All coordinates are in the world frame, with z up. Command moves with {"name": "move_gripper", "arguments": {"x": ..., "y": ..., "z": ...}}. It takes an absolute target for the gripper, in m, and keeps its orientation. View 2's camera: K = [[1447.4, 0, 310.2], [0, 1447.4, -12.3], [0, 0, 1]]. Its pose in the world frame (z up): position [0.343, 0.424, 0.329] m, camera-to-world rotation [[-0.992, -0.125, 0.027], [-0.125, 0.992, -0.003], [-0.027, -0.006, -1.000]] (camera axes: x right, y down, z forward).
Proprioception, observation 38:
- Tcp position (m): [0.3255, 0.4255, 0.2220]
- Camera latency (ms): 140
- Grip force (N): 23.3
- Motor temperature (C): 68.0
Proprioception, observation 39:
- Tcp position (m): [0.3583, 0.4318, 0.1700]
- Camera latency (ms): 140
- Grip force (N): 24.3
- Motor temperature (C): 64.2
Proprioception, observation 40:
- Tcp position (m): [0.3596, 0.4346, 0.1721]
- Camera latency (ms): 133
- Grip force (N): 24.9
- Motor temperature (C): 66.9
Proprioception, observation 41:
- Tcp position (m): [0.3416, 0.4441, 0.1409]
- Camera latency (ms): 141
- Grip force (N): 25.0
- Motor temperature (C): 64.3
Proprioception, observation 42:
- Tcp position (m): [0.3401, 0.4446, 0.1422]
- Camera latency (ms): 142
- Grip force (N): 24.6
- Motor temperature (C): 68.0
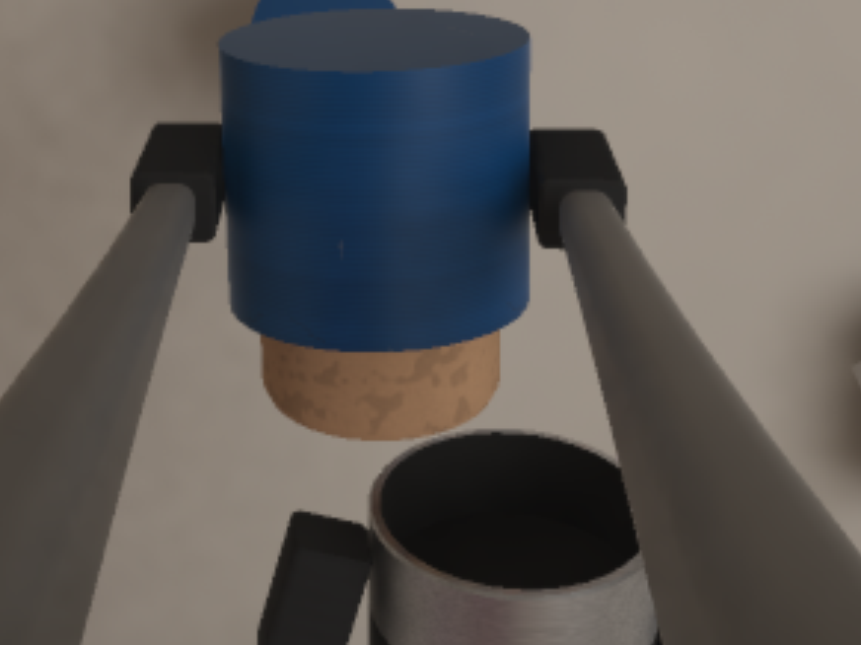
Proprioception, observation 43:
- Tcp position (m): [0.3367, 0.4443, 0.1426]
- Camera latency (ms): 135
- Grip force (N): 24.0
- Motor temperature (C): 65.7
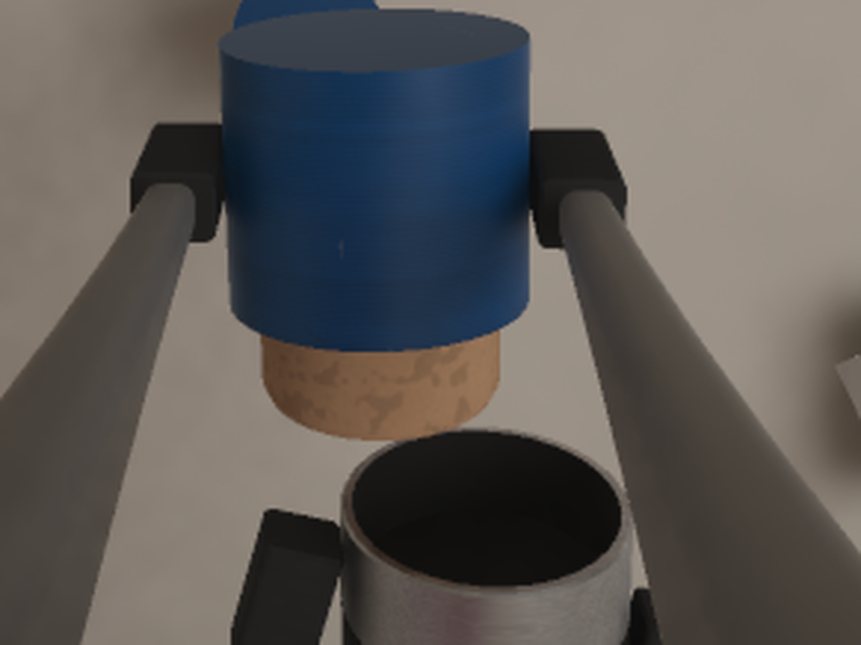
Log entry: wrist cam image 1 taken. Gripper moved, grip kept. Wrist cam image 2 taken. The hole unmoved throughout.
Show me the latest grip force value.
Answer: 24.0 N
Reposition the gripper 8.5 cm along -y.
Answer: {"name": "move_gripper", "arguments": {"x": 0.3367, "y": 0.3593, "z": 0.1426}}
